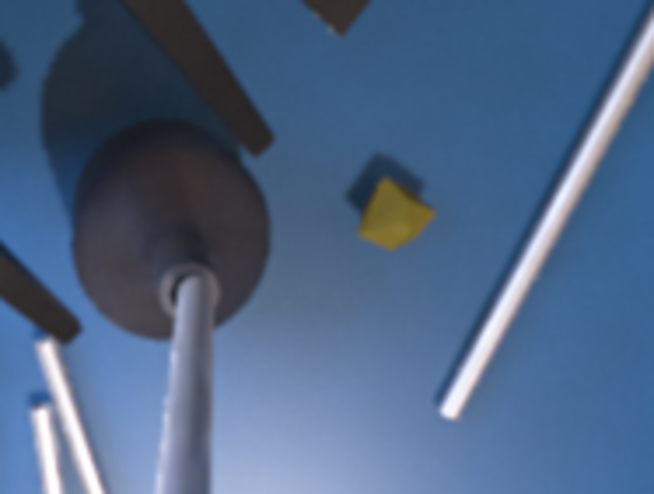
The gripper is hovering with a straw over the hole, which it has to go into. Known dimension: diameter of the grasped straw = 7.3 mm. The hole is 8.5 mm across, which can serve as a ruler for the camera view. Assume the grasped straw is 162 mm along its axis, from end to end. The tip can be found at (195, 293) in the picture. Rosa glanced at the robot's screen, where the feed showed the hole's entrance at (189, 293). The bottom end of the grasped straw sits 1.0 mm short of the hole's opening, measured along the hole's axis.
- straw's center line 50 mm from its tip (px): (192, 359)
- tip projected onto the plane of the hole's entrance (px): (195, 292)
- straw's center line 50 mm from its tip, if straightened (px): (221, 359)
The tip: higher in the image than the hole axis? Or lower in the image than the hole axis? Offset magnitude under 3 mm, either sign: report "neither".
neither
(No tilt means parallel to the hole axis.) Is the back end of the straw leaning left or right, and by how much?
Left, 6°
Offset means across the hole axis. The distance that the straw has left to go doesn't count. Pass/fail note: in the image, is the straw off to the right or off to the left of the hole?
Off to the right
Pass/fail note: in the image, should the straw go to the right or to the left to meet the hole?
To the left
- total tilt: 6°
